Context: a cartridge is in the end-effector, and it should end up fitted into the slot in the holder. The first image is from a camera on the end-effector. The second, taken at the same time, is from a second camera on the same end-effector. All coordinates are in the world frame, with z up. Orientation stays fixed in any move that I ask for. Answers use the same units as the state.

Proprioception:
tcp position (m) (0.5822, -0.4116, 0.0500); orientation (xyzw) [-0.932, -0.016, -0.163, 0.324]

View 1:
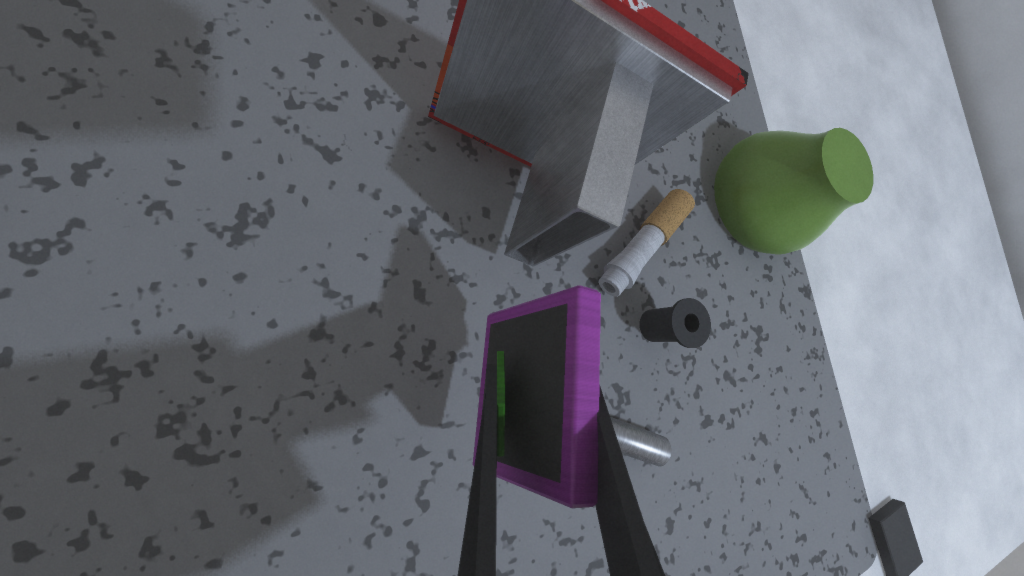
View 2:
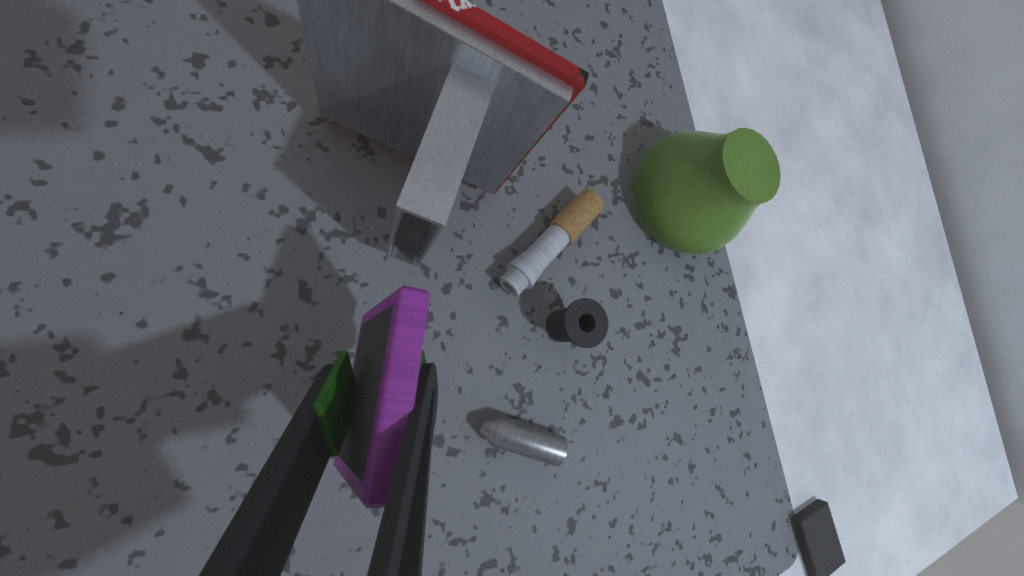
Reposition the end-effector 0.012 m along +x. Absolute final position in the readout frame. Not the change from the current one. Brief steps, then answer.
Now at (0.5822, -0.4116, 0.0500)
Move by (0.0120, 0.0000, 0.0000)
x: 0.5822 + 0.0120 = 0.5942
y: -0.4116 + 0.0000 = -0.4116
z: 0.0500 + 0.0000 = 0.0500
=> (0.5942, -0.4116, 0.0500)
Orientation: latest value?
[-0.932, -0.016, -0.163, 0.324]
